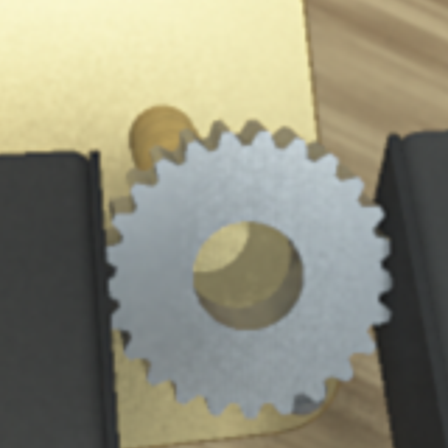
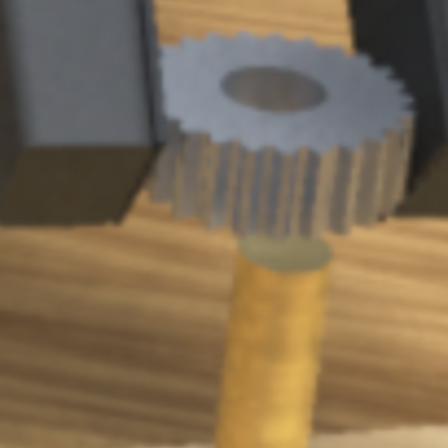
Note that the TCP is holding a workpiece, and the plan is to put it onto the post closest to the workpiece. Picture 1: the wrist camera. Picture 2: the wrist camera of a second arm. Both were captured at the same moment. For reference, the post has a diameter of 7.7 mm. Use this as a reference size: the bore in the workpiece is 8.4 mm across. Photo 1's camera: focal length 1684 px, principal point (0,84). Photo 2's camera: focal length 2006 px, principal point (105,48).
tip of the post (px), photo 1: (202,226)
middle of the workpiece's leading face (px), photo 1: (237,255)
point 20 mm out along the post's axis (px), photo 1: (226,281)
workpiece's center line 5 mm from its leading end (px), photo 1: (244,269)
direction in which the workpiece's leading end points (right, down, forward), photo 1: [0.02, -0.11, 0.99]
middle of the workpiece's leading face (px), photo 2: (263,172)
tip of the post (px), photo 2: (285,248)
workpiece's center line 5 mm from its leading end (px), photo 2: (270,115)
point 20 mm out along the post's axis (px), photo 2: (315,17)
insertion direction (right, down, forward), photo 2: [-0.08, 0.91, 0.40]
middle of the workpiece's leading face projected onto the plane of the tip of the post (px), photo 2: (255,241)
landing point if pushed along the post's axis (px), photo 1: (228,240)
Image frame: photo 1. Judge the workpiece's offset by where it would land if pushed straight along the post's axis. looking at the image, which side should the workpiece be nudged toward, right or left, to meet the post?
left
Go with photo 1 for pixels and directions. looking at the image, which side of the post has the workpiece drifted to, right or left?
right
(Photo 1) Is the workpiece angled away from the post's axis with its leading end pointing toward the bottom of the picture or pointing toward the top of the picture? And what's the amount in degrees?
0°
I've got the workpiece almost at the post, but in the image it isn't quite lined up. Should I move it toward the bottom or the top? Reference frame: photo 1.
top
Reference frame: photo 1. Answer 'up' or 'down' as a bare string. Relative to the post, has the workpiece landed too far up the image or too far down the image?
down
